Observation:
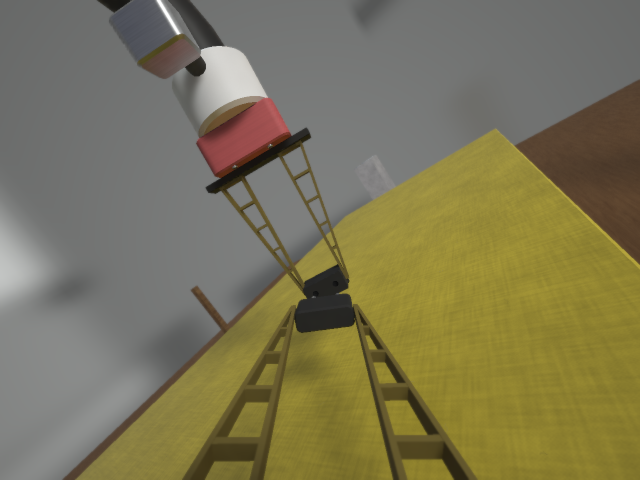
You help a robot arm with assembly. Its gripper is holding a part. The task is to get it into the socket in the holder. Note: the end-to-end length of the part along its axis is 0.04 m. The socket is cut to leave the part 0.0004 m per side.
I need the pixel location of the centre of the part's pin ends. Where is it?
(325, 296)
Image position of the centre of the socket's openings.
(325, 288)
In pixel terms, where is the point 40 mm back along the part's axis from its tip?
(324, 319)
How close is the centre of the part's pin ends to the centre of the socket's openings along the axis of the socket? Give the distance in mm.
Unclear from this far: about 0 to 23 mm. A closer look would help.
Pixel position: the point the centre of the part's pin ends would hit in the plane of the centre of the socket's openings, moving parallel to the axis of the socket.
(326, 291)
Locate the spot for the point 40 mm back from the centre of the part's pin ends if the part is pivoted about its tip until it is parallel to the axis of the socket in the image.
(323, 316)
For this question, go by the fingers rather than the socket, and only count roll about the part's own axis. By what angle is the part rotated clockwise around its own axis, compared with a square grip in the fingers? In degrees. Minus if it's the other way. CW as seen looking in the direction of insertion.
-8.1
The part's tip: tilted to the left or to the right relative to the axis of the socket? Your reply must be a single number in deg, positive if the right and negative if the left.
-1.3
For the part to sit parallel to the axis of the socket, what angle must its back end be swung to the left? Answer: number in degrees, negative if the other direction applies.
+1.3
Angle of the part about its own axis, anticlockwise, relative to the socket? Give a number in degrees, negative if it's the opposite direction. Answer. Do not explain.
-19.5
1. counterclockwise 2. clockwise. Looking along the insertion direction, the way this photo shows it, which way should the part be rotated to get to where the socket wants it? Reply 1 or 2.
1
